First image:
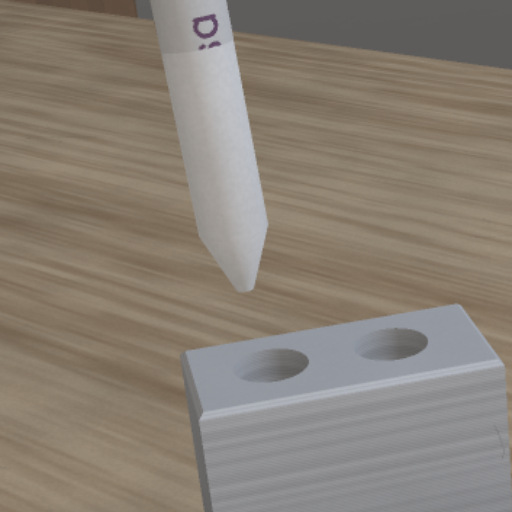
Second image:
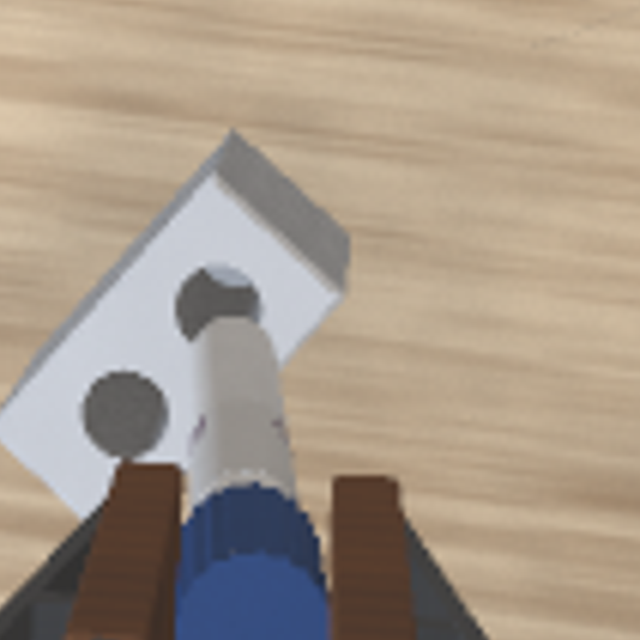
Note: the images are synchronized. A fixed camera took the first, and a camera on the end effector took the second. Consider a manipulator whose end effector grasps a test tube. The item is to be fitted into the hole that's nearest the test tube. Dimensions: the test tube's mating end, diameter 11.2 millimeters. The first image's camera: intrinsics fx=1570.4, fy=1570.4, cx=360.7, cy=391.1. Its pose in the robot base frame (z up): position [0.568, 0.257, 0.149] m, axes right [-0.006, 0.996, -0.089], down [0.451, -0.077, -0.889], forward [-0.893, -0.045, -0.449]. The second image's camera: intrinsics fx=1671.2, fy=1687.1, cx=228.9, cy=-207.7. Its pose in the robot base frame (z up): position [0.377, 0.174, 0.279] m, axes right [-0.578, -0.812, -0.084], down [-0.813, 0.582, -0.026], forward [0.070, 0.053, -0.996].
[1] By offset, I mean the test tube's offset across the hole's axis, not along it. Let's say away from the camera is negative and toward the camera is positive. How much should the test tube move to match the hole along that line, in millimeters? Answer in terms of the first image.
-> +1.6 mm
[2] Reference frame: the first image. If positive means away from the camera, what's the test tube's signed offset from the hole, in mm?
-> +1.6 mm
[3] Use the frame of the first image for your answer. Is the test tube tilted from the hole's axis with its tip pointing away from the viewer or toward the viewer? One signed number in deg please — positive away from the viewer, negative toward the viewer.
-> -5
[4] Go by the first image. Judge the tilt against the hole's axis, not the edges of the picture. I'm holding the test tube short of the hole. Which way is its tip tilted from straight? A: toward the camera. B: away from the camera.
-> A
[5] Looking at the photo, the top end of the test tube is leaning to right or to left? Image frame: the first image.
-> left
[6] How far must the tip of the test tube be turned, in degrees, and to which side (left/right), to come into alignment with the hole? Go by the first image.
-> 3 degrees, left
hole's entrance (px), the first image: [270, 365]
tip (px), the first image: [245, 289]
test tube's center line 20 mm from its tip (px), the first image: [221, 169]
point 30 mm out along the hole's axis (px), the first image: [248, 193]
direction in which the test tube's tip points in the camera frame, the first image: [0.16, 0.92, 0.37]
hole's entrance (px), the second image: [218, 309]
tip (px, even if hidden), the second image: [231, 333]
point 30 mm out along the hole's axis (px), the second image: [196, 376]
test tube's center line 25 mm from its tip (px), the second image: [236, 401]
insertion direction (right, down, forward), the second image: [0.08, 0.03, 1.00]
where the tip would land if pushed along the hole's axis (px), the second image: [238, 306]
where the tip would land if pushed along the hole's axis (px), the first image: [255, 363]
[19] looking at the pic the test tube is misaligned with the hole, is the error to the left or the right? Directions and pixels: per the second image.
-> to the right
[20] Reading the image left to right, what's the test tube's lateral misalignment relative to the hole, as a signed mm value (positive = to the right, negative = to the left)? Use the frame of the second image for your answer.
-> +2.7 mm
